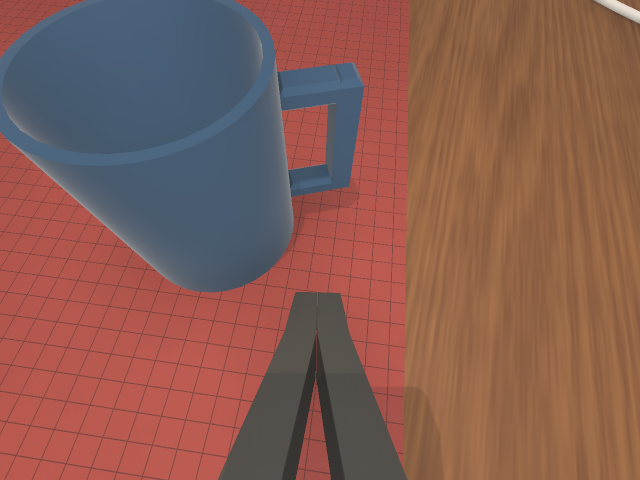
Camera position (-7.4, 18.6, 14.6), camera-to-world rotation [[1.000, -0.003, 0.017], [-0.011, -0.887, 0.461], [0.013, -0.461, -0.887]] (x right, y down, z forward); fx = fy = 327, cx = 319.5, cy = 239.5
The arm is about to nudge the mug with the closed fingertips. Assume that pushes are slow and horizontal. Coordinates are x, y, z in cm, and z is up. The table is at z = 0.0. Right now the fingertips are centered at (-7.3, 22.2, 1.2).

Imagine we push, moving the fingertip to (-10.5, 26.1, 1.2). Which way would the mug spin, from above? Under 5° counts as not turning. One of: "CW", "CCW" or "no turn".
no turn

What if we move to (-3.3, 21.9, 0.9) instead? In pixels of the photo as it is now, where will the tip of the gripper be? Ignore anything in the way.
(412, 322)

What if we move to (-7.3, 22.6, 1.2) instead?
(317, 303)
